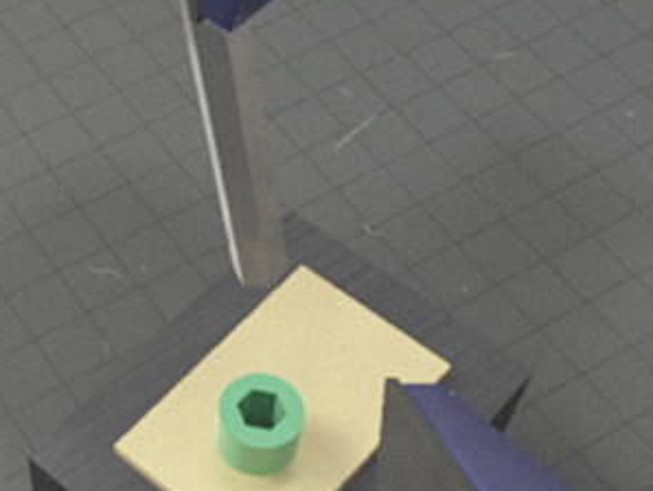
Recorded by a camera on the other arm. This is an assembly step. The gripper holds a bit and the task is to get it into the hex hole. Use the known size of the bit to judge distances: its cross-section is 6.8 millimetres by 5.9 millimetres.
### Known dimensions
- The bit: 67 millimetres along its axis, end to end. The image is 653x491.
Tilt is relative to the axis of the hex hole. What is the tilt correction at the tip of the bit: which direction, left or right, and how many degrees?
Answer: Left, 11°
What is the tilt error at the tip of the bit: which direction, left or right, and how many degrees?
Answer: Right, 11°
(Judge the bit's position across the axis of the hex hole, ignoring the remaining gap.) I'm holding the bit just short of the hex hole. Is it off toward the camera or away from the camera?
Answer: It's off toward the camera.
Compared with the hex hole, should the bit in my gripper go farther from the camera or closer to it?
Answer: It should go farther from the camera.
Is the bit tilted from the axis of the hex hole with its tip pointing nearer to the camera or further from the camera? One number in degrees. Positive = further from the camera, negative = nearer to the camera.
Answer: -1
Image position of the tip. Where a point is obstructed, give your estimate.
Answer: (261, 269)
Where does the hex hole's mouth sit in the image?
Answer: (261, 409)
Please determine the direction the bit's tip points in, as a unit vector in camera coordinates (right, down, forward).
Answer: [0.24, 0.58, 0.77]
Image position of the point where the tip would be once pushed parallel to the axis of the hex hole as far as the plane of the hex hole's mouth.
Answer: (239, 418)
